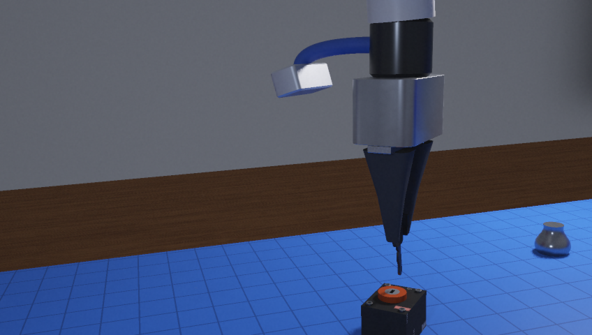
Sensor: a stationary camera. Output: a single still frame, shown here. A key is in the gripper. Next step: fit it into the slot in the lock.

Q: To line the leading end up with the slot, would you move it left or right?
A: left

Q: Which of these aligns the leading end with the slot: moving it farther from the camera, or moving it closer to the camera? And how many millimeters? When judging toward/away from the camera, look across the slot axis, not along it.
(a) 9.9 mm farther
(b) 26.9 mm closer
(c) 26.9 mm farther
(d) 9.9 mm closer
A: d

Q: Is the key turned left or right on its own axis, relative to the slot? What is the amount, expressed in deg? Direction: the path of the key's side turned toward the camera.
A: Hard to tell from this view: somewhere between 21.0° left and 39.0° right. A closer look or another angle would help.
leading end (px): (399, 274)
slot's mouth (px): (392, 291)
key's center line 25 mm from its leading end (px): (398, 248)
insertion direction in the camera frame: [0.04, 0.98, 0.20]
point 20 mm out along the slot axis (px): (392, 269)
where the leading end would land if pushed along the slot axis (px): (399, 287)
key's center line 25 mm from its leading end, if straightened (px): (399, 247)
